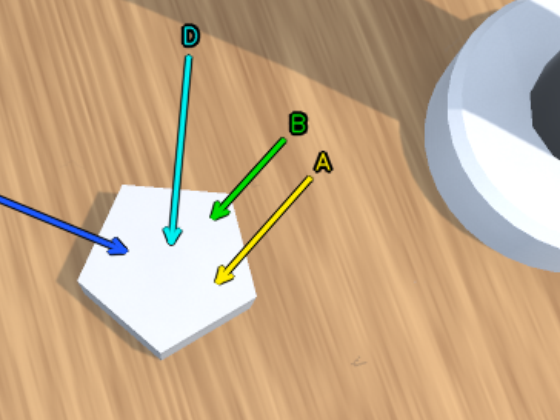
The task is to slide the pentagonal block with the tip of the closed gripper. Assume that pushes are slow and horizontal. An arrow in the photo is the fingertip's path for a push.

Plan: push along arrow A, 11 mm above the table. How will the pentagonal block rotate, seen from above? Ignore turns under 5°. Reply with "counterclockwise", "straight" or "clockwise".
clockwise
